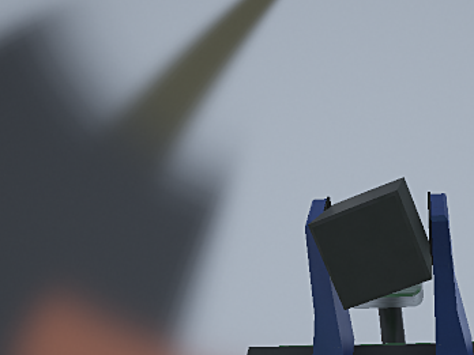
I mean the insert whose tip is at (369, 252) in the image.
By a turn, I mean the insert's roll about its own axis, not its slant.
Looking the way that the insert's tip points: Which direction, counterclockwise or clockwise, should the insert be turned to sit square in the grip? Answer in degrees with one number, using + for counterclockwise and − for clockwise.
+18
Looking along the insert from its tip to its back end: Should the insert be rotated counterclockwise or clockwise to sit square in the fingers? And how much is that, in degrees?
clockwise, 18°
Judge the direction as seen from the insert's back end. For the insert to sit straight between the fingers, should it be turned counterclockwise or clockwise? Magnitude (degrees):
counterclockwise, 18°
